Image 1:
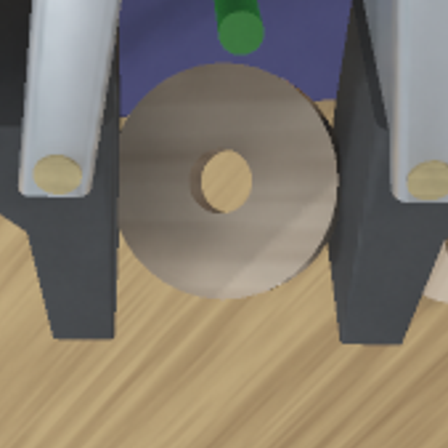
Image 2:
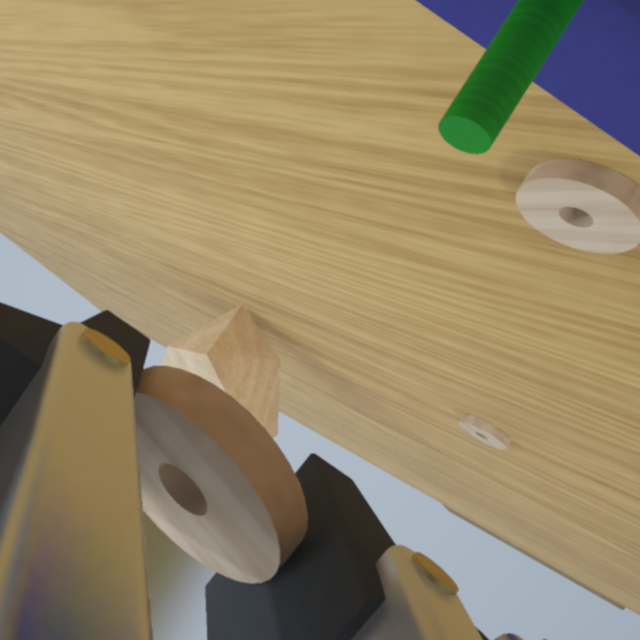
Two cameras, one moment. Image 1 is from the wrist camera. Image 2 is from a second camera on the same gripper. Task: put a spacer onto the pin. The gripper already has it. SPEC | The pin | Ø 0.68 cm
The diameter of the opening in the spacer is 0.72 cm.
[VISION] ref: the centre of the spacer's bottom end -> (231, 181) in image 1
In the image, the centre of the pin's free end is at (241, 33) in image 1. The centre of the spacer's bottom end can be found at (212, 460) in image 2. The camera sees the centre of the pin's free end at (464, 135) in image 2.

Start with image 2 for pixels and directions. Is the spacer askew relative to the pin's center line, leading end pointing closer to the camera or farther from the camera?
farther

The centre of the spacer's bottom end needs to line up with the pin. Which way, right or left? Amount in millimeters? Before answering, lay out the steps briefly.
Leading end at (212, 460), pin at (464, 135)
Gap along the axis ≈ 49.4 mm
Pushed straight on, it lands at (433, 119)
Its miss has a component of 34.3 px left
Scale that way ≈ 8.28 px/mm
Offset = 34.3 / 8.28 = 4.1 mm
Final answer: right, 4.1 mm
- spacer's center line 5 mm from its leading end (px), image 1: (220, 181)
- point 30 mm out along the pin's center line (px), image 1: (254, 108)
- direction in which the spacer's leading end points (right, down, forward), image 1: [0.32, 0.00, 0.95]
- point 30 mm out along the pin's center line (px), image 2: (334, 338)
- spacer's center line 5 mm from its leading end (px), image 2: (183, 488)
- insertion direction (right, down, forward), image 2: [0.56, -0.82, 0.13]
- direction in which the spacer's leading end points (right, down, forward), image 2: [0.66, -0.52, 0.55]
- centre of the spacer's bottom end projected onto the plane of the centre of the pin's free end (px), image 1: (214, 41)
